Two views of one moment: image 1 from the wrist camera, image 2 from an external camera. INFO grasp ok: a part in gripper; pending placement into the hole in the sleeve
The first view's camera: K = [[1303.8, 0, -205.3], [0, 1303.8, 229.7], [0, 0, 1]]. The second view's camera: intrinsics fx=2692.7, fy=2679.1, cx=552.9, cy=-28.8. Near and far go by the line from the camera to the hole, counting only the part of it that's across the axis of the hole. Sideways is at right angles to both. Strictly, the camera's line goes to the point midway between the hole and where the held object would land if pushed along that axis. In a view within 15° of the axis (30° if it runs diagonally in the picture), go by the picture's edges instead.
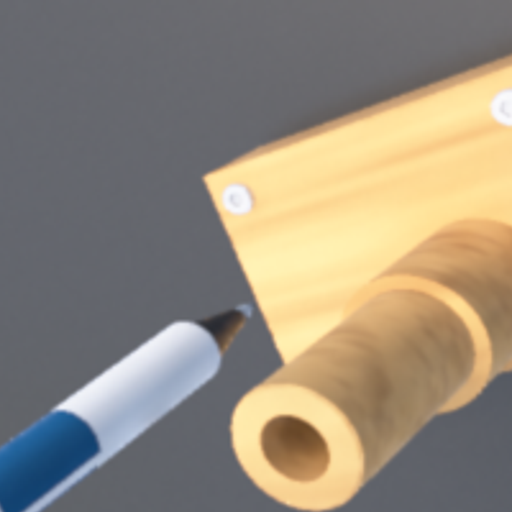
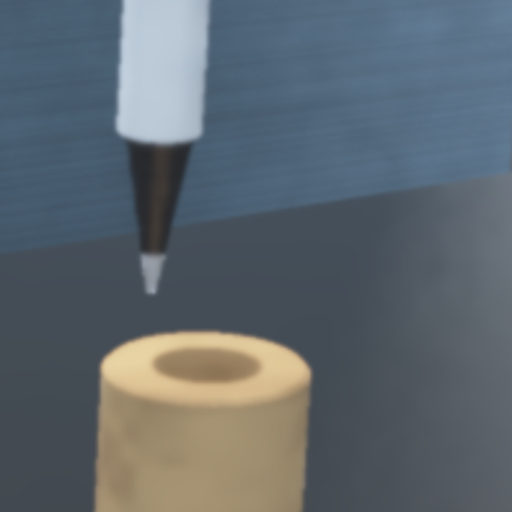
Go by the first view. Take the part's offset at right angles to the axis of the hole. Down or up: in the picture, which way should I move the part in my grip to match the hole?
down
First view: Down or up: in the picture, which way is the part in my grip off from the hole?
up
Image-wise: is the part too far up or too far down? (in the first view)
Too far up
